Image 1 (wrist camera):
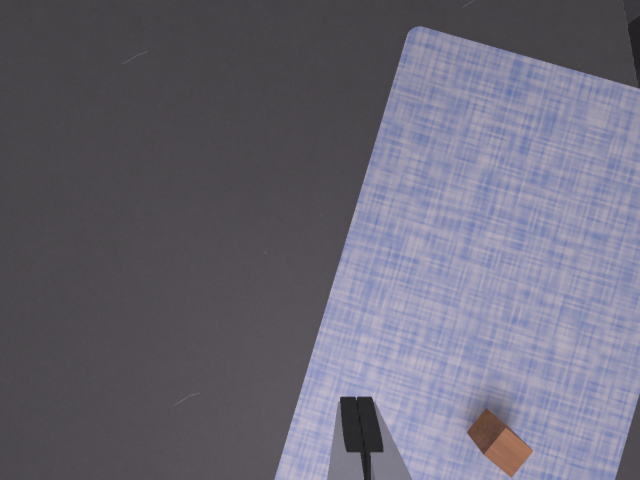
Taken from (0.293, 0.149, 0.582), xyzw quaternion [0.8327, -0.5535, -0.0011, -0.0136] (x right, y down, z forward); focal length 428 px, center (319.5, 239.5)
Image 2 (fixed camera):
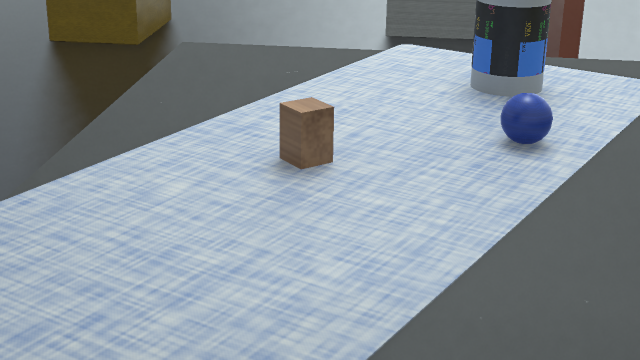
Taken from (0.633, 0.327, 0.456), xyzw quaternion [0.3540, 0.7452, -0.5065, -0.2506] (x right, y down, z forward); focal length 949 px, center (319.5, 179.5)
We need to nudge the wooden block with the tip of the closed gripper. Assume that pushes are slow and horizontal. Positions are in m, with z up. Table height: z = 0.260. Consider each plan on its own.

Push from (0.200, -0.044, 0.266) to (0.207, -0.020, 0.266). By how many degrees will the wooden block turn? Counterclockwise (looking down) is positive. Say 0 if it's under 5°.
-26

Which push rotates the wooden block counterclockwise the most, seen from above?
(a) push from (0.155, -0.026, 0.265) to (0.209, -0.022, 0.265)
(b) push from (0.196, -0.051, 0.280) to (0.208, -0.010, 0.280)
(a)

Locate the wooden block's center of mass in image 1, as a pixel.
(498, 441)

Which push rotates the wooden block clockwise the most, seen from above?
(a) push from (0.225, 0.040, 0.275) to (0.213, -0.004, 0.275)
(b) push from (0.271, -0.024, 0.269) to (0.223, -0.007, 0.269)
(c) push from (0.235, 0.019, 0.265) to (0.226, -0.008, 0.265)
(c)

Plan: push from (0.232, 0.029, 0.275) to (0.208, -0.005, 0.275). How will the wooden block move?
It slides, and turns counterclockwise by about 45° (seen from above).

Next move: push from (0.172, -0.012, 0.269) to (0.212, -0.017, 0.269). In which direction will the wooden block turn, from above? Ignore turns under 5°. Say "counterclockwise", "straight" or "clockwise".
counterclockwise
